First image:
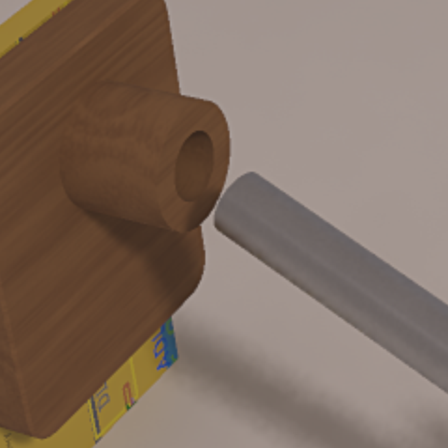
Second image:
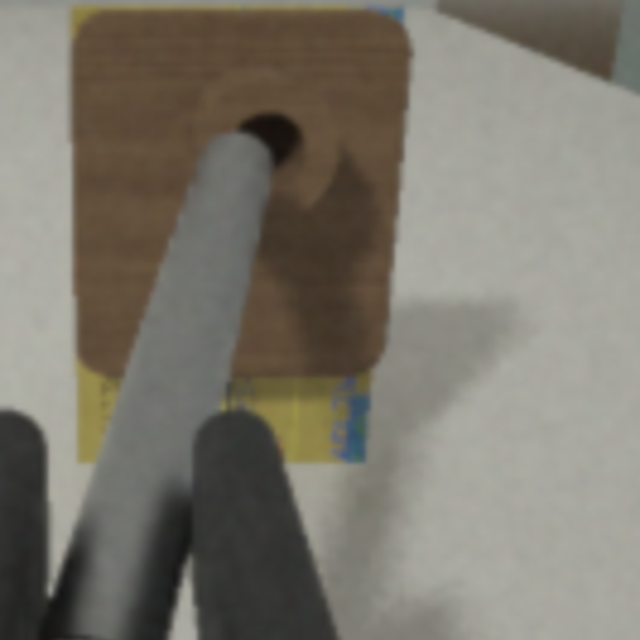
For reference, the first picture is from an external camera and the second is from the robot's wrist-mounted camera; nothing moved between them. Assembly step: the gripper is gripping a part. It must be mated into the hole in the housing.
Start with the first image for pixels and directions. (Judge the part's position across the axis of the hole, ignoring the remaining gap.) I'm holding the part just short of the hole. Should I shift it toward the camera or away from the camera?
I should shift it away from the camera.

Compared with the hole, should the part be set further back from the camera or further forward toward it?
Further back
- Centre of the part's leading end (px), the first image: (237,201)
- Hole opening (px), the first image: (194,166)
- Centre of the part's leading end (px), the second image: (235,168)
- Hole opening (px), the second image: (267,151)
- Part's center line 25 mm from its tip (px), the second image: (210,258)
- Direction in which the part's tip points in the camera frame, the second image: [0.19, -0.62, 0.76]
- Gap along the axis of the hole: 11.3 mm
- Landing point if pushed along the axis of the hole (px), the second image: (228,154)
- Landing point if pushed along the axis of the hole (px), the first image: (175,187)
